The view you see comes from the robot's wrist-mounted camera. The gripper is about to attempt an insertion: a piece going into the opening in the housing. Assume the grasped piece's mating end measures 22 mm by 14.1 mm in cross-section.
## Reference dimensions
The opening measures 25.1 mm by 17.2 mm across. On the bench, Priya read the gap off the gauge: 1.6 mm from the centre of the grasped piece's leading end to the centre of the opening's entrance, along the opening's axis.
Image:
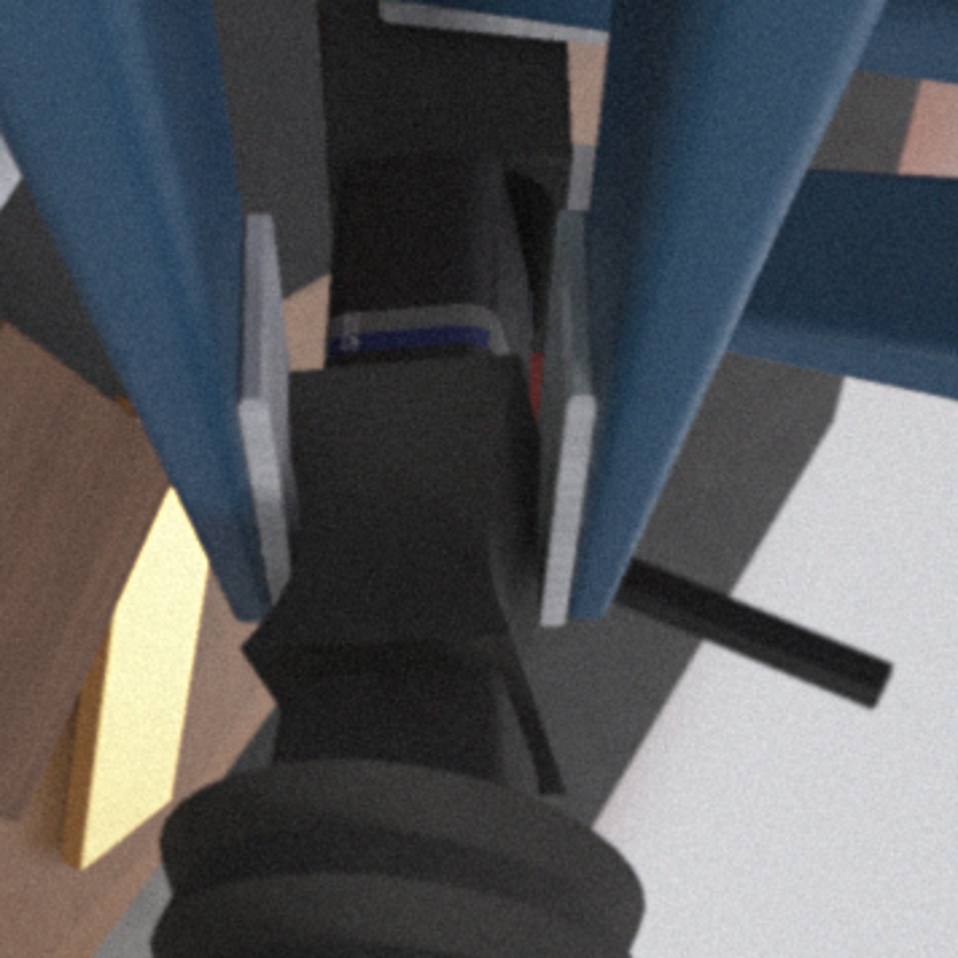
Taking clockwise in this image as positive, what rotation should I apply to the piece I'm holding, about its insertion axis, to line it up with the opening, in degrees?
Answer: +11°

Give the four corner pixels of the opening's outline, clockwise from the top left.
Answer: (347, 176), (551, 174), (535, 345), (358, 347)

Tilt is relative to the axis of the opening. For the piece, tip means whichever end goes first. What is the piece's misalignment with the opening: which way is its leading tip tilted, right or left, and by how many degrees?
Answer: Right, 3 degrees

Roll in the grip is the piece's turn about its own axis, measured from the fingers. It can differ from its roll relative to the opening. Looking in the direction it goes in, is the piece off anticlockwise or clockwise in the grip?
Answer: anticlockwise

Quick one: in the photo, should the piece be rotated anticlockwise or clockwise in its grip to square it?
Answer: It should be rotated clockwise in its grip.

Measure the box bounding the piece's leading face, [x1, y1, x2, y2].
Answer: [334, 146, 531, 311]

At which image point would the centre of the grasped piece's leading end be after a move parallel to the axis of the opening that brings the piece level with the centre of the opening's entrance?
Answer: (437, 218)

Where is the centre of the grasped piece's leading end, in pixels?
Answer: (438, 234)

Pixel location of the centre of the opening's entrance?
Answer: (448, 266)

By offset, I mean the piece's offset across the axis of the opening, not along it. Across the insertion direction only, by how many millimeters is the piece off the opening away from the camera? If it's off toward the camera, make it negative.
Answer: -7 mm

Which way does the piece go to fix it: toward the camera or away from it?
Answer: Away from the camera, 7 mm.

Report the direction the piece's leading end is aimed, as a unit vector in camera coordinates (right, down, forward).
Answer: [0.04, -0.95, 0.32]

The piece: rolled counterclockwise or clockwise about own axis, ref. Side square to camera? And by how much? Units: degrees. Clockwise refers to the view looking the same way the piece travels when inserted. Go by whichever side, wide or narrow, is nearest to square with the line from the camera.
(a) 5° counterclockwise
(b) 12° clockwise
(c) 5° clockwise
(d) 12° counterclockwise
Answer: d

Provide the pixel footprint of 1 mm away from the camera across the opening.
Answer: 6.8

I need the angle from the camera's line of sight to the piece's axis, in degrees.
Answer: 53
